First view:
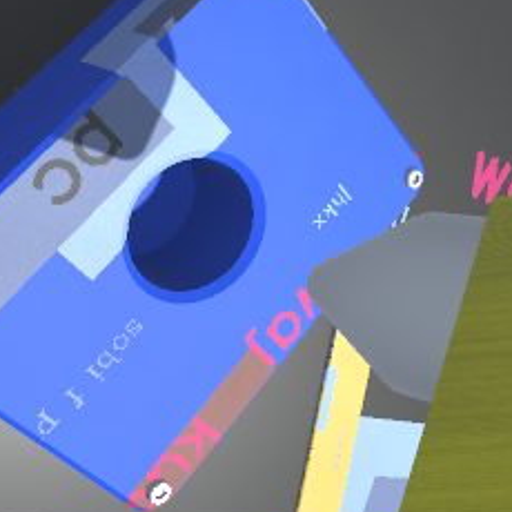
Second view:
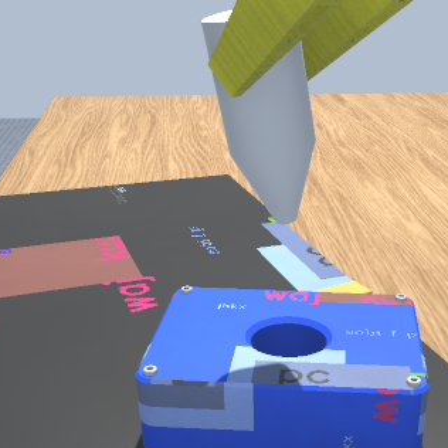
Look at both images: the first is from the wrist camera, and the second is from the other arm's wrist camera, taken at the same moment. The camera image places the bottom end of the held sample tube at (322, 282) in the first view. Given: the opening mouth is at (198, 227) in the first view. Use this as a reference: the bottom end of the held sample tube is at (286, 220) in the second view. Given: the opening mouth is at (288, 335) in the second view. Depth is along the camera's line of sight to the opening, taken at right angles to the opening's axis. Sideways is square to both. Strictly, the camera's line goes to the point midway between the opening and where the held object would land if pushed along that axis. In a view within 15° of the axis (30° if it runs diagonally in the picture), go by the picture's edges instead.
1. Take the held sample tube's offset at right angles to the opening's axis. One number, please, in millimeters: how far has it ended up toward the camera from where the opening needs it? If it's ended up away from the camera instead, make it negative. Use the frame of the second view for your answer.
+1.6 mm
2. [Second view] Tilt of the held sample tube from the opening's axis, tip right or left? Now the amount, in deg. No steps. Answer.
right, 10 deg
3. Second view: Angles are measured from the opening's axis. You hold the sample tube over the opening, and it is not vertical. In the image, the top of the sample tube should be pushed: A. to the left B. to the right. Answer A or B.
B
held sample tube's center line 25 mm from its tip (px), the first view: (429, 303)
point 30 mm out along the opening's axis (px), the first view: (276, 268)
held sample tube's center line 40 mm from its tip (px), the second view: (263, 97)
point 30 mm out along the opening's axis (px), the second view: (289, 259)
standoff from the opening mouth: 44.8 mm
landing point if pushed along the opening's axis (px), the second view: (285, 337)
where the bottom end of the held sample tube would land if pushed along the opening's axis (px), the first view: (196, 218)
